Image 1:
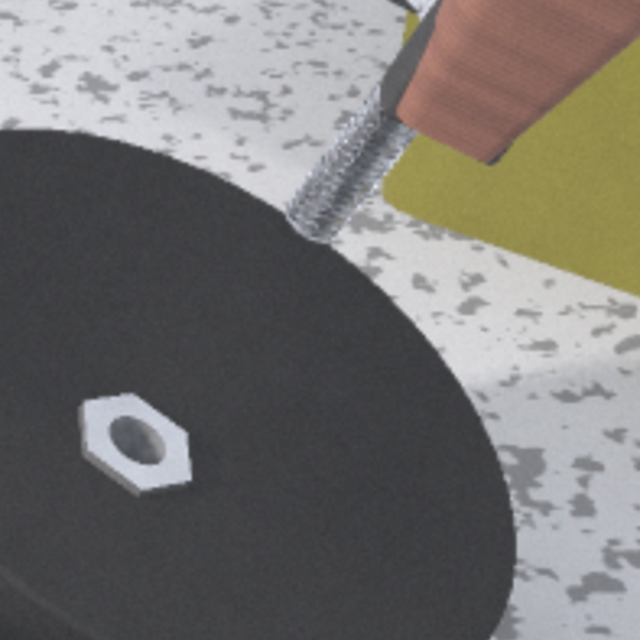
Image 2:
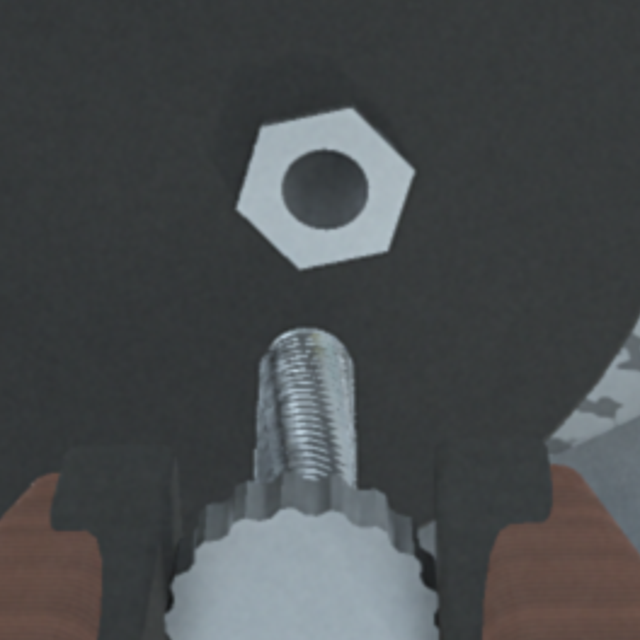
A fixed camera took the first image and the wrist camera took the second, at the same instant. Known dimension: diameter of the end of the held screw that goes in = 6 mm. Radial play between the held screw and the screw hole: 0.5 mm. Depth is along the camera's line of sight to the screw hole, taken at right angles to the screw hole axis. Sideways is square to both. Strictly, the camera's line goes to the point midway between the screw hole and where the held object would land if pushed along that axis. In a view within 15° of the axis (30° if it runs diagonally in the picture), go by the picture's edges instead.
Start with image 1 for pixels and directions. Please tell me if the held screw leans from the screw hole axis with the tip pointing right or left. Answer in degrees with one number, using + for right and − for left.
-2
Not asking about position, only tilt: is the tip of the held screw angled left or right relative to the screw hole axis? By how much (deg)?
left, 2°
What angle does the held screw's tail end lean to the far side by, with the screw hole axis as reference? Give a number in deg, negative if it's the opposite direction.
-1
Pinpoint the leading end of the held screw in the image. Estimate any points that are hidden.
(309, 222)
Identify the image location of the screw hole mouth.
(137, 440)
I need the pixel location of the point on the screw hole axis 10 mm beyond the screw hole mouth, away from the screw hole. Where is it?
(179, 380)
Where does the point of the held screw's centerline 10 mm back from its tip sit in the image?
(363, 152)
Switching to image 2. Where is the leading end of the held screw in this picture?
(307, 367)
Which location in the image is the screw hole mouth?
(325, 189)
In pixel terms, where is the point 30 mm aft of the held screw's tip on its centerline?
(302, 610)
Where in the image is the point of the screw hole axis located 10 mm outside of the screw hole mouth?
(321, 239)
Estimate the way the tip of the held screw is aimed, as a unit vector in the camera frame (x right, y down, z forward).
[0.01, -0.37, 0.93]
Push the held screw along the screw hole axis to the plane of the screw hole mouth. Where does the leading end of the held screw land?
(322, 170)
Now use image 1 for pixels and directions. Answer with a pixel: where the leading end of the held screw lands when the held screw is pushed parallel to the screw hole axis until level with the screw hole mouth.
(151, 445)
